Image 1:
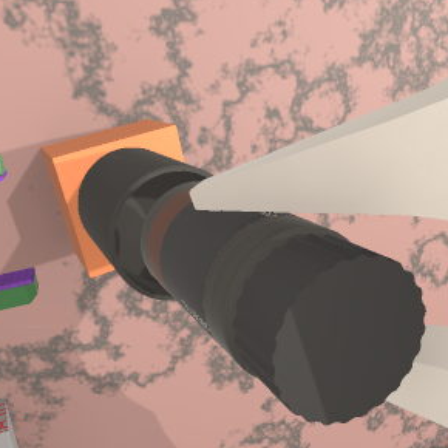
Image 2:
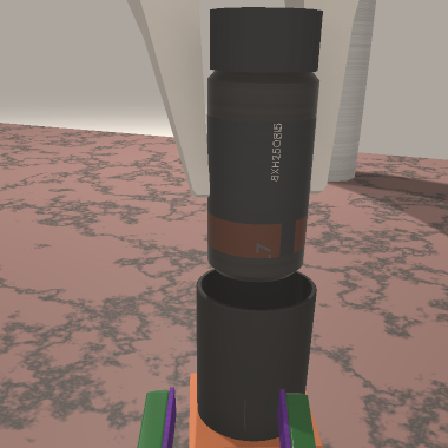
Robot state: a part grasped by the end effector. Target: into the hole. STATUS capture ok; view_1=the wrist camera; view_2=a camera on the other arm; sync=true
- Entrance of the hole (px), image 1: (178, 235)
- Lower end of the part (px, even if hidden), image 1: (192, 236)
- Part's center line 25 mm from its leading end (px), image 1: (238, 266)
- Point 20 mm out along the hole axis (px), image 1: (209, 258)
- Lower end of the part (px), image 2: (255, 265)
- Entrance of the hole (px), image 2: (256, 284)
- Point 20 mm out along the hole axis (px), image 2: (259, 214)
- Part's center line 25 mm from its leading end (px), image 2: (258, 175)
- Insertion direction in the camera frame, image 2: [-0.02, 0.87, 0.48]
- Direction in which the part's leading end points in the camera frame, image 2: [-0.01, 0.88, 0.48]
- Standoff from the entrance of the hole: 4.7 mm
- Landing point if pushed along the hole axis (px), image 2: (254, 281)
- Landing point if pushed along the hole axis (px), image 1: (185, 231)
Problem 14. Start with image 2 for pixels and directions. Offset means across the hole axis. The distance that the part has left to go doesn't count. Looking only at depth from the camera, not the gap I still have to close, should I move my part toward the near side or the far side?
Toward the near side.
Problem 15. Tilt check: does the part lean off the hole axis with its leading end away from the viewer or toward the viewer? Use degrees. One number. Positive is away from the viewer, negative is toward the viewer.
0
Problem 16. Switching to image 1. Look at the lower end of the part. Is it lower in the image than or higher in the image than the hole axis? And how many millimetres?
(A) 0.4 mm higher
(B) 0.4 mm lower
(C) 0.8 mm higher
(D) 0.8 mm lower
C
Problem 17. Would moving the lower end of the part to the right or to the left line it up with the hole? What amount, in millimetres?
2.0 mm left
